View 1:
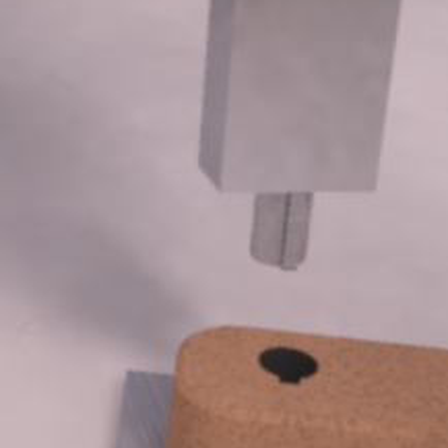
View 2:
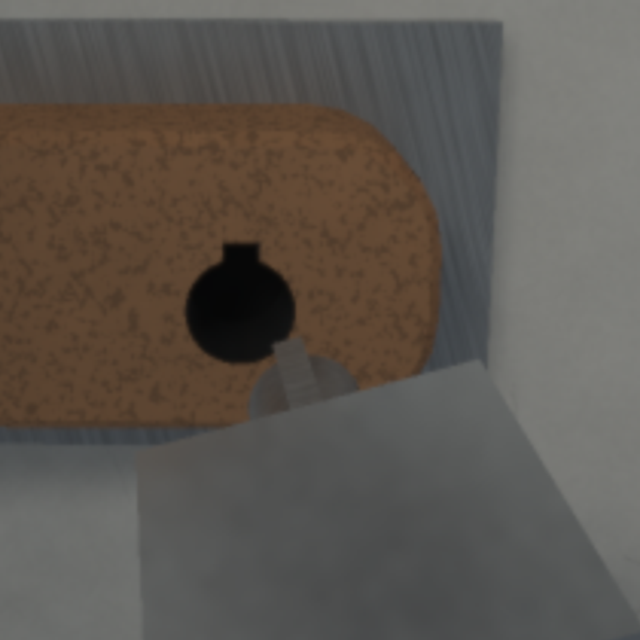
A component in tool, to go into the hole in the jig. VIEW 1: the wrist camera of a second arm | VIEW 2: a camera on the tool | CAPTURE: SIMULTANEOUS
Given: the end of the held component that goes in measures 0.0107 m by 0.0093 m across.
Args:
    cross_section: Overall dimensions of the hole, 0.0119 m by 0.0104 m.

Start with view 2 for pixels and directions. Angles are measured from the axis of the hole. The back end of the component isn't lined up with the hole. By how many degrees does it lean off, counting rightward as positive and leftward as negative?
+2°
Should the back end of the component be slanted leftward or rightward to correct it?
It should be slanted leftward.
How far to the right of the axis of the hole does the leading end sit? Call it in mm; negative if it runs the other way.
4
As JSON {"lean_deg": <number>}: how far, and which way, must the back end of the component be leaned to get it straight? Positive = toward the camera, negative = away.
{"lean_deg": 5}
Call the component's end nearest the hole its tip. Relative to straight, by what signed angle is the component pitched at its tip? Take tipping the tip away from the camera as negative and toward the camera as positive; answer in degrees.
+5°
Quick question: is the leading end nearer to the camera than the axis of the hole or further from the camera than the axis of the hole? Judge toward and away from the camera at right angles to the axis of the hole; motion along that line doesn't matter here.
Further
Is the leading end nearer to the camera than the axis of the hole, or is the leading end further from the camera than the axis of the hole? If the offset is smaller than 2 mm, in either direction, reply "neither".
Further
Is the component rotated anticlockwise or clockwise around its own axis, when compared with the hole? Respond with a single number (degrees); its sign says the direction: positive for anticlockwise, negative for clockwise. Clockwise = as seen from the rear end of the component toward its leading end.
16
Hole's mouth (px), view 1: (288, 362)
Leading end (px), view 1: (277, 256)
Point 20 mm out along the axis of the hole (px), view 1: (307, 257)
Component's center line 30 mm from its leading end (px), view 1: (297, 73)
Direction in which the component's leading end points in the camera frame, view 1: [-0.10, 0.90, 0.43]
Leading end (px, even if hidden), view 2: (304, 404)
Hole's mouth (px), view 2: (240, 311)
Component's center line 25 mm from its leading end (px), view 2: (355, 574)
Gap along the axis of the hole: 18 mm
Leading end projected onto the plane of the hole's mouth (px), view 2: (287, 333)
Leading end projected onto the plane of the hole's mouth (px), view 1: (262, 353)
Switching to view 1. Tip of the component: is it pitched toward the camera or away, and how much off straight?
Toward, 4°
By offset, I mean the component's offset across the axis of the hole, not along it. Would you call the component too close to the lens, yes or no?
No
